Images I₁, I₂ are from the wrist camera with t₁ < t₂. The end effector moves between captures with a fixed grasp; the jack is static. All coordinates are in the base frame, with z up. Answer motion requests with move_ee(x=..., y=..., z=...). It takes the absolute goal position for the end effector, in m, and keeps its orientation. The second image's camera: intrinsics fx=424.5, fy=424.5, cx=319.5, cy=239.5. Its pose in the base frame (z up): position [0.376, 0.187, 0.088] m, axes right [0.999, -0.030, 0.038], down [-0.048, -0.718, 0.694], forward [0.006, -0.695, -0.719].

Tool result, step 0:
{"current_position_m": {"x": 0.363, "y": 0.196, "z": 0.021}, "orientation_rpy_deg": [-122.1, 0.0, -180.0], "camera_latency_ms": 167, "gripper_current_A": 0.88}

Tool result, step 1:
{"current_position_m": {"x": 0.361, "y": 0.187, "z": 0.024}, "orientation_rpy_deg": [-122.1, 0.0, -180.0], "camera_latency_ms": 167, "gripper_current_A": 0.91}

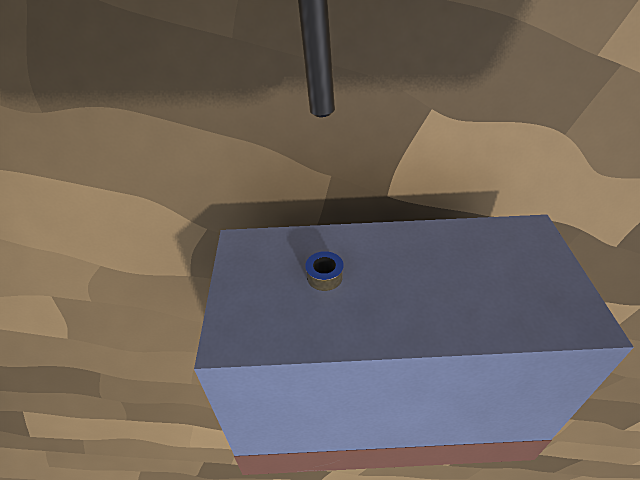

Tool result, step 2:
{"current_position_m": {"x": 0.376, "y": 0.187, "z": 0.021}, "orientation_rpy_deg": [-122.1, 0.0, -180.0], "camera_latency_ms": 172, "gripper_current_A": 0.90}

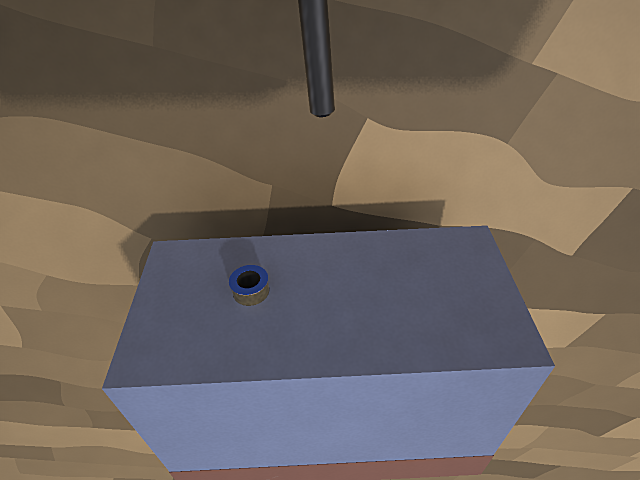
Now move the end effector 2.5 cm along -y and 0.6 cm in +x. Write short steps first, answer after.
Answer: Now at {"x": 0.376, "y": 0.187, "z": 0.021}
Move by {"x": 0.006, "y": -0.025, "z": 0.000}
x: 0.376 + 0.006 = 0.382
y: 0.187 - 0.025 = 0.162
z: 0.021 + 0.000 = 0.021
=> move_ee(x=0.382, y=0.162, z=0.021)
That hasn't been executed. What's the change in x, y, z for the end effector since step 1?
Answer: {"x": 0.015, "y": 0.000, "z": -0.003}
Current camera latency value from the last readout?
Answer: 172 ms
